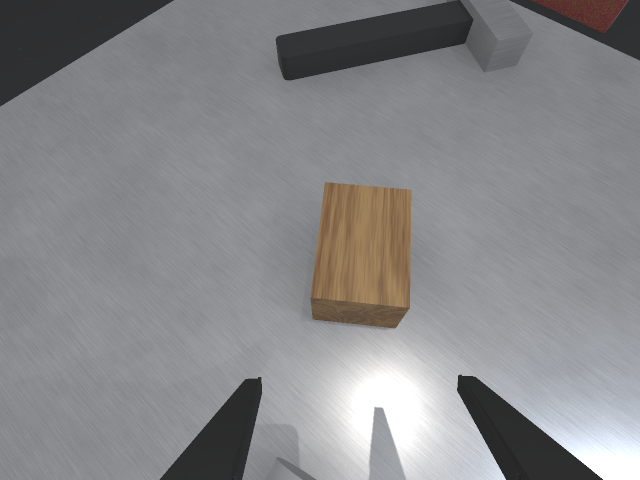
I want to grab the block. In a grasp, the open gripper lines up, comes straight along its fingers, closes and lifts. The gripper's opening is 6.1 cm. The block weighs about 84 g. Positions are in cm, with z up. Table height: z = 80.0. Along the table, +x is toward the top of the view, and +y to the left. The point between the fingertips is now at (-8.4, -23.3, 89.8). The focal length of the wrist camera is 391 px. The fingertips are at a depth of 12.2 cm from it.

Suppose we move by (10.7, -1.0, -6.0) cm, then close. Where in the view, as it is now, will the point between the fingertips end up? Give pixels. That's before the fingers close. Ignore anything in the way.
(360, 196)

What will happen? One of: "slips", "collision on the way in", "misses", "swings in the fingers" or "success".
success

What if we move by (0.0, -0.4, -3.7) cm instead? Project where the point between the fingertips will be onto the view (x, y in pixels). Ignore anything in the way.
(361, 393)

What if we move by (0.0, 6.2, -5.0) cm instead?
(205, 396)
